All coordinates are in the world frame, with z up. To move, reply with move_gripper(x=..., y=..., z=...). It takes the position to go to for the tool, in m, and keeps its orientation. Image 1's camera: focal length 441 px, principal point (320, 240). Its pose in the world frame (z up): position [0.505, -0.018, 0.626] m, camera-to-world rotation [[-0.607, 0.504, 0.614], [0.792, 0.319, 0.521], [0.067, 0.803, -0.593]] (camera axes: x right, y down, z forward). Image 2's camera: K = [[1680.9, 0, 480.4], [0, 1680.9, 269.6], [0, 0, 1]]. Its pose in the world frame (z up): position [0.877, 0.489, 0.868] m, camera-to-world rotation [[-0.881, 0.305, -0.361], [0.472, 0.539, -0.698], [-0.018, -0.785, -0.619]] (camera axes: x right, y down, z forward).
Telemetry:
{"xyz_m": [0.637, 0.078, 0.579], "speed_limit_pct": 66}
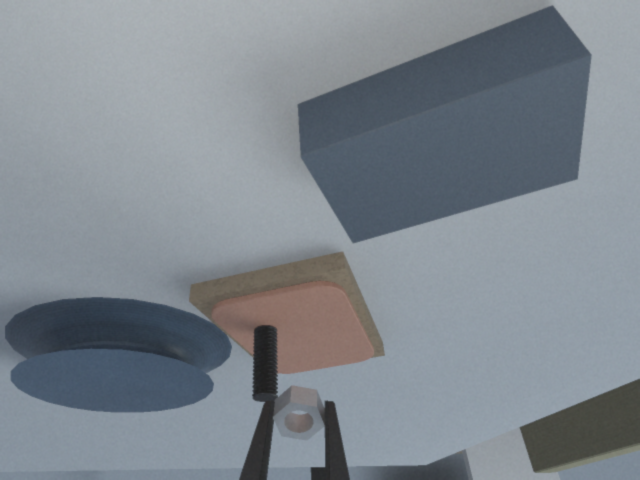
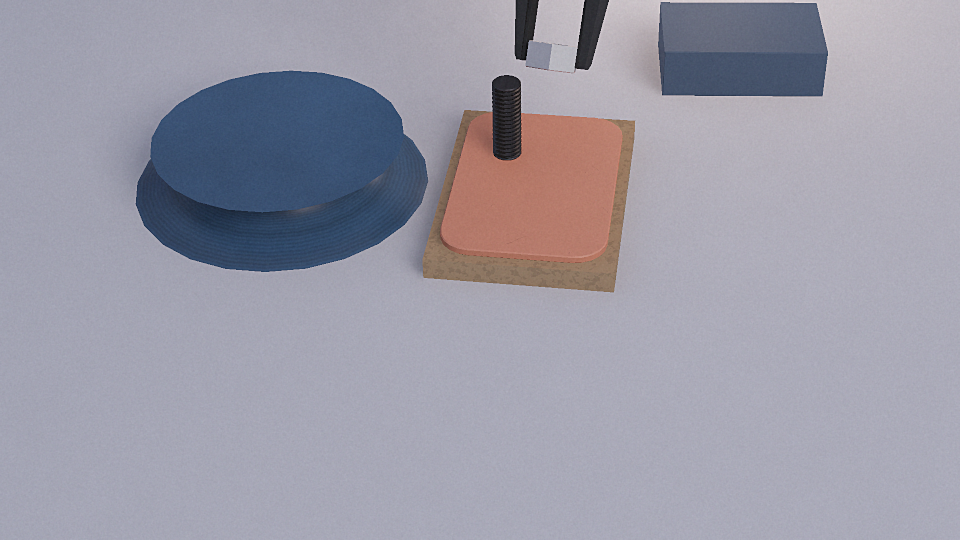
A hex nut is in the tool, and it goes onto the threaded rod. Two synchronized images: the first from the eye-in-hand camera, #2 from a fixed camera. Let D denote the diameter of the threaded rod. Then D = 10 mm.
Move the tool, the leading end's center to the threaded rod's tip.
move_gripper(x=0.650, y=0.071, z=0.574)
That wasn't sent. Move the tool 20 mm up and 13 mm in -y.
move_gripper(x=0.637, y=0.065, z=0.599)
